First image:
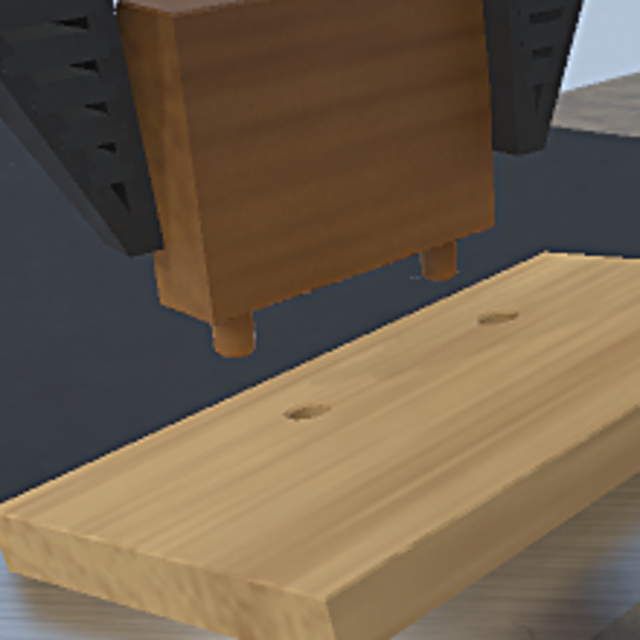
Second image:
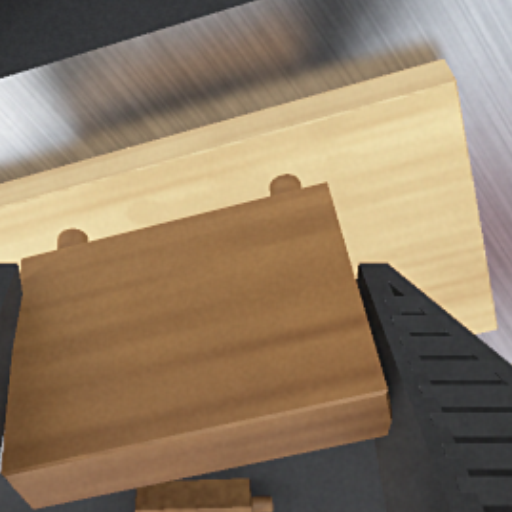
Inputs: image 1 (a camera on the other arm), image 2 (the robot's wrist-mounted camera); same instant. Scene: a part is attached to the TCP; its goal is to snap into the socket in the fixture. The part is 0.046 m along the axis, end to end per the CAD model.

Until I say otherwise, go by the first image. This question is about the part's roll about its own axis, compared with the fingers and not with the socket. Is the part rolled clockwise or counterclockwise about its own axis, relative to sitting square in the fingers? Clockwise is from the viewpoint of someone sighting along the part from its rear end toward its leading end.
Counterclockwise
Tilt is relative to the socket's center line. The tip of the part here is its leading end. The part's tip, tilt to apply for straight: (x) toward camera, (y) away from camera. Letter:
x
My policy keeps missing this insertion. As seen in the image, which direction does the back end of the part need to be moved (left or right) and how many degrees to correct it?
Left, 7 degrees
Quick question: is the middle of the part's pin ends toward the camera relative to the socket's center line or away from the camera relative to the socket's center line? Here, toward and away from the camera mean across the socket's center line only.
Away
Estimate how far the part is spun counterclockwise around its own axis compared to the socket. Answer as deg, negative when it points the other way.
-2
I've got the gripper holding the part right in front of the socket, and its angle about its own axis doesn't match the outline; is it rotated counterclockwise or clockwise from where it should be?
It's rotated 2° clockwise from where it should be.
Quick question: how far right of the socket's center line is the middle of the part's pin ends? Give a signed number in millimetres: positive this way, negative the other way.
-7.3
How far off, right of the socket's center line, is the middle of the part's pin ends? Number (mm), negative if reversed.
-7.3
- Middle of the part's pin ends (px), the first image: (344, 311)
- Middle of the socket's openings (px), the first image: (409, 360)
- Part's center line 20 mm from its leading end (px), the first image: (332, 174)
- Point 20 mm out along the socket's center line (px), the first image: (379, 223)
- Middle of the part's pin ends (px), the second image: (176, 210)
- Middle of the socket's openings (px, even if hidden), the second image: (199, 228)
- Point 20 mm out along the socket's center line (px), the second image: (200, 302)
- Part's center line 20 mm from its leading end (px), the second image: (185, 301)
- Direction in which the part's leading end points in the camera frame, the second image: [-0.07, -0.67, 0.74]
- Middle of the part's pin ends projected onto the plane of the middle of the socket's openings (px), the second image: (177, 187)
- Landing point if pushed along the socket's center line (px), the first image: (354, 356)
